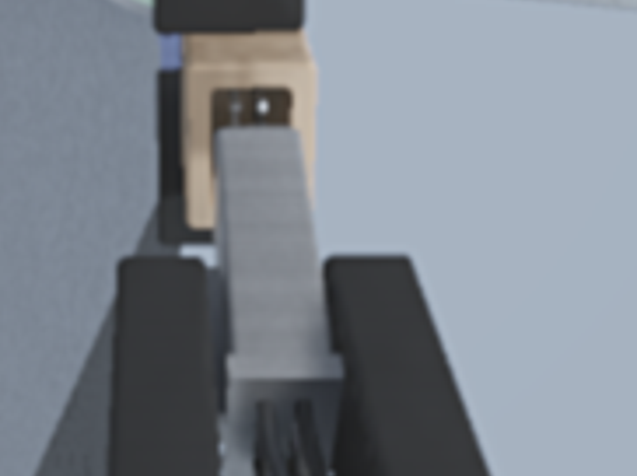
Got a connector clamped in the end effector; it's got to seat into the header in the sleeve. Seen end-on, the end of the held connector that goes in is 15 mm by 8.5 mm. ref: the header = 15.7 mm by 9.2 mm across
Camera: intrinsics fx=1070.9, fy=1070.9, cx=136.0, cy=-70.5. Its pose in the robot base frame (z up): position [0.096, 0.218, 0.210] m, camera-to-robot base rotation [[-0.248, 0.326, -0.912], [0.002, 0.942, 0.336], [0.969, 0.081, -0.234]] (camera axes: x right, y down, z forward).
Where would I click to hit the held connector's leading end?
(255, 176)
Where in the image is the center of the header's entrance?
(250, 149)
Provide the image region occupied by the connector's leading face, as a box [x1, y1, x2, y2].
[212, 125, 301, 223]
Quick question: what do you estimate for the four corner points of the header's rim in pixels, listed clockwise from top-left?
(209, 87), (293, 85), (290, 209), (209, 210)
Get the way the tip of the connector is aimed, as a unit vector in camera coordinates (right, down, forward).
[0.01, -0.59, 0.80]
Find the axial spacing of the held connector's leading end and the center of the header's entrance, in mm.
8 mm
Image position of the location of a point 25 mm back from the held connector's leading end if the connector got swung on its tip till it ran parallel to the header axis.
(283, 346)
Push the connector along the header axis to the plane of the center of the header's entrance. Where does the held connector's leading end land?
(248, 136)
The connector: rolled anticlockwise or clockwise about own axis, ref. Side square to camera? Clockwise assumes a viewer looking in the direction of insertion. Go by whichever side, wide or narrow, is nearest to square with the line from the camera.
Clockwise
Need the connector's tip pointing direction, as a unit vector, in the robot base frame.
[-0.93, -0.29, -0.22]
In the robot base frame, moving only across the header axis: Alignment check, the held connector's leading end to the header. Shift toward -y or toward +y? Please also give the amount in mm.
+y, 2 mm
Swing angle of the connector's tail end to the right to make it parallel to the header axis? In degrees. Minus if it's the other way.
3
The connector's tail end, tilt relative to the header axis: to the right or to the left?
Left
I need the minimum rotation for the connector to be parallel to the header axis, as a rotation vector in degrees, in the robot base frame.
[4, 0, -16]
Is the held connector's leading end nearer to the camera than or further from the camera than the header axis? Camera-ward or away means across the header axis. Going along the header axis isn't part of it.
Nearer
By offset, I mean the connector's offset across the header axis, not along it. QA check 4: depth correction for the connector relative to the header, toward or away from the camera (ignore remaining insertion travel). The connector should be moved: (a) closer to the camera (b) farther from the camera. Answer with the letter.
b
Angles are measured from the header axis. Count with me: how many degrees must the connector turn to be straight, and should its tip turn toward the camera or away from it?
17 degrees, away from the camera.
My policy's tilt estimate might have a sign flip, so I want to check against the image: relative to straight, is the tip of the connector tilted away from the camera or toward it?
The tip is tilted toward the camera.
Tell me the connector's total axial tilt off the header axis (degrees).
17°
